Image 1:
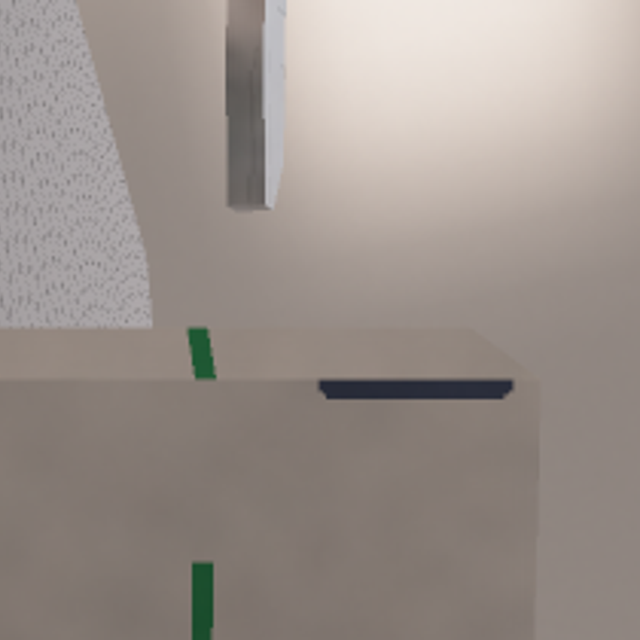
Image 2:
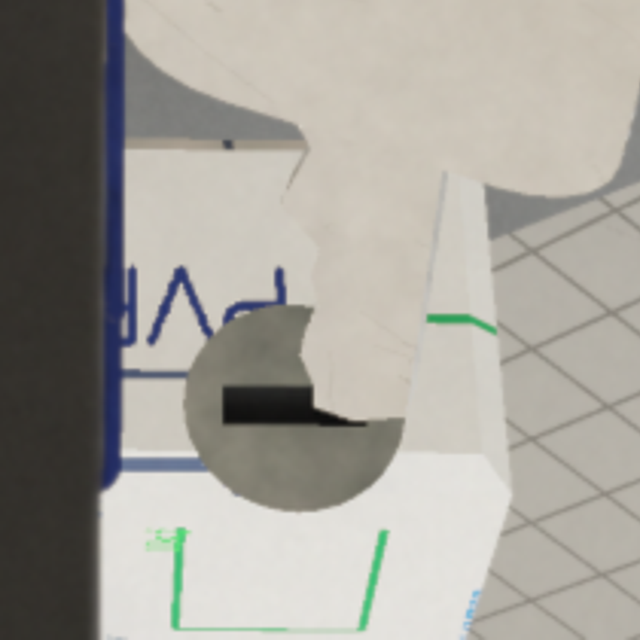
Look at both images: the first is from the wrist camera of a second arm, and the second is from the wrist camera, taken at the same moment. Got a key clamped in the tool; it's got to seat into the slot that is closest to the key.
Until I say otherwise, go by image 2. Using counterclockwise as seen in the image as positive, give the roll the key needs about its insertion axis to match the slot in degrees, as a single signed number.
21
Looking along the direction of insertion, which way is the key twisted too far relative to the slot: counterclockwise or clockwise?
clockwise
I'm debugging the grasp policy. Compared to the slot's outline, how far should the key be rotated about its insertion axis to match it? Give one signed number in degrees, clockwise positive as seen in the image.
-21°
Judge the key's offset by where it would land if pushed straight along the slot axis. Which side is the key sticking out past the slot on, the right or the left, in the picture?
right
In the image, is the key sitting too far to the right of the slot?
Yes
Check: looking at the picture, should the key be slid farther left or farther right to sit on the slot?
Farther left
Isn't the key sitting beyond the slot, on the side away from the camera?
No
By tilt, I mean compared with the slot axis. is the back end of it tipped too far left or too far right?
left
